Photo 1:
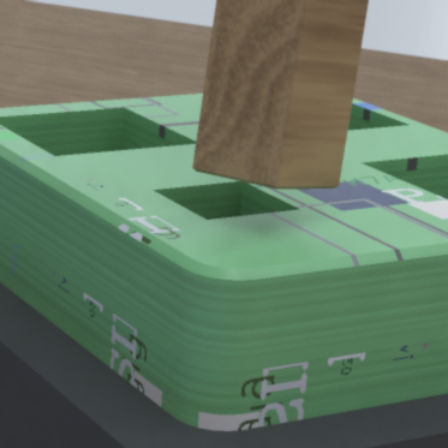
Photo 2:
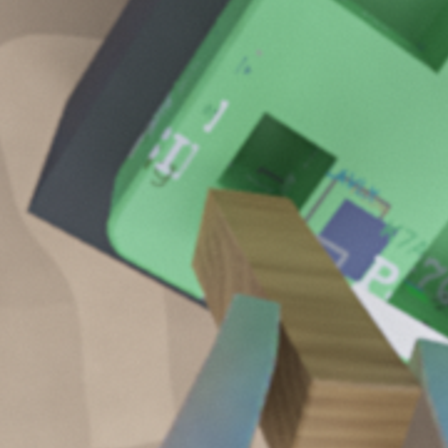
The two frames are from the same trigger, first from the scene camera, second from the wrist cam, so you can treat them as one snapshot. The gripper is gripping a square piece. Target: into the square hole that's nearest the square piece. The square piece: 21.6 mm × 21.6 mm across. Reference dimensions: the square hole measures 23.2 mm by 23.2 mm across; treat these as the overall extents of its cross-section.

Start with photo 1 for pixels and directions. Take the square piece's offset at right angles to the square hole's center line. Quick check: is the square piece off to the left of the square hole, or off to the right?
It's off to the right.
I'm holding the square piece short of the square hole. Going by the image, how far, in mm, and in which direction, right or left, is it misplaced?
8.0 mm, right
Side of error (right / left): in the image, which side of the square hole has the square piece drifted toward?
Right
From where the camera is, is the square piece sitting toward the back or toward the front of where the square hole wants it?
front
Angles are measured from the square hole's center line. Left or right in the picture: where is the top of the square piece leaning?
Right
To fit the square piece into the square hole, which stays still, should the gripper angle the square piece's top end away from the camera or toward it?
Angle the top end 9 degrees toward the camera.
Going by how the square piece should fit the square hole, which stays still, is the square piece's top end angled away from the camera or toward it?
The top end is angled 9 degrees away from the camera.
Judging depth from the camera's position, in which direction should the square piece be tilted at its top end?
Toward the camera's position
